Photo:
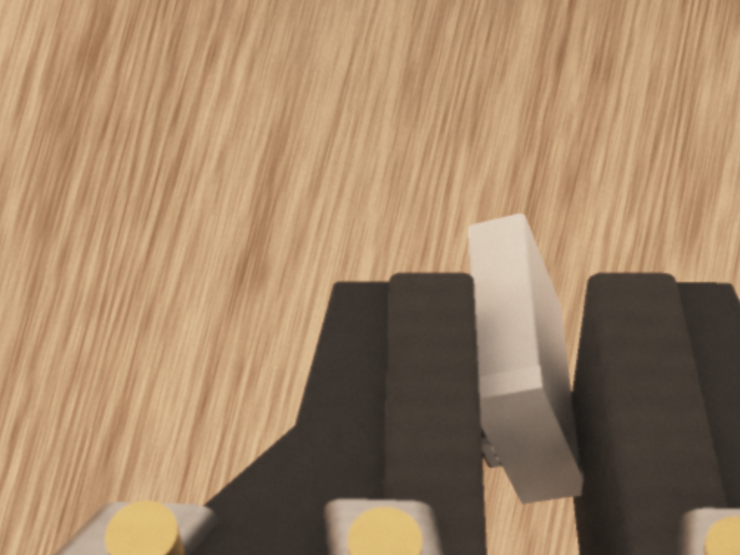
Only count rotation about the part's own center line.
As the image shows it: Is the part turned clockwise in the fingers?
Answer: No
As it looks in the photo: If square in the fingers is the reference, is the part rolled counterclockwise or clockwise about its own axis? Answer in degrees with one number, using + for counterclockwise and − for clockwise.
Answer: +18.6
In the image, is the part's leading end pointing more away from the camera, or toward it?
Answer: Away
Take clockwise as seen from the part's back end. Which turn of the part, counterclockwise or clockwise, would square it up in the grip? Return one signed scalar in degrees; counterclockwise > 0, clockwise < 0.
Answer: -18.6
